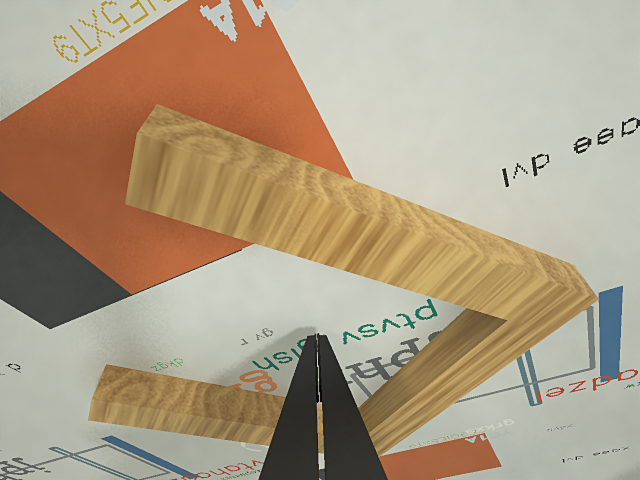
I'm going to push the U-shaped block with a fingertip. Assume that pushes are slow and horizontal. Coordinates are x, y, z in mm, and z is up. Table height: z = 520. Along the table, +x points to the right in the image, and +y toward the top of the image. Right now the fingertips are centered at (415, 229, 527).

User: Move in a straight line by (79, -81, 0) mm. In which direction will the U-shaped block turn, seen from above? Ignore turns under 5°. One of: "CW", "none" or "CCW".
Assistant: none

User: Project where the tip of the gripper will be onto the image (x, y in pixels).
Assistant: (477, 431)
